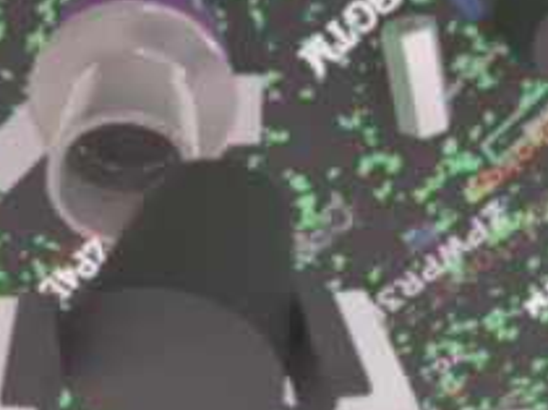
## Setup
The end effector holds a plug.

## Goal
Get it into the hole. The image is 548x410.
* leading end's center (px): [216, 227]
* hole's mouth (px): [122, 183]
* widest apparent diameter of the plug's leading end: 155 px
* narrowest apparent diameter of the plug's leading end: 127 px
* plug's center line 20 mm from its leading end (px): [194, 295]
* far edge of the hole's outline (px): [124, 238]
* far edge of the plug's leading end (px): [212, 288]
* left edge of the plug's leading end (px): [140, 217]
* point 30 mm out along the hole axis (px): [113, 259]
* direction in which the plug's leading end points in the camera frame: [0.26, -0.40, 0.88]
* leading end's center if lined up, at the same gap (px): [113, 265]
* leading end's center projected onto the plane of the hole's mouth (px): [206, 149]
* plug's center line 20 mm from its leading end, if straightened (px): [224, 296]
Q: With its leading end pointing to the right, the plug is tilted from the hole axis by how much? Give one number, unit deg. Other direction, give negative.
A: 13
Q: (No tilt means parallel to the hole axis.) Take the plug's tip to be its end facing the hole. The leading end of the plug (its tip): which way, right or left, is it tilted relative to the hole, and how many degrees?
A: Right, 13°
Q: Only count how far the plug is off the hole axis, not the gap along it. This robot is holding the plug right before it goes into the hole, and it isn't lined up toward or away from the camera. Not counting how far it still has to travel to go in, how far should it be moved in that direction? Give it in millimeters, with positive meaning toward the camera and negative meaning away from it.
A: -9 mm
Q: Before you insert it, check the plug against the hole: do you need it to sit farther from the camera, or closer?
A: Farther
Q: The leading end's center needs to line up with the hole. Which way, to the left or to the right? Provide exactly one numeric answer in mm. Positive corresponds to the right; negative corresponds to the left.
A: -19
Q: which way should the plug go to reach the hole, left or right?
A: left
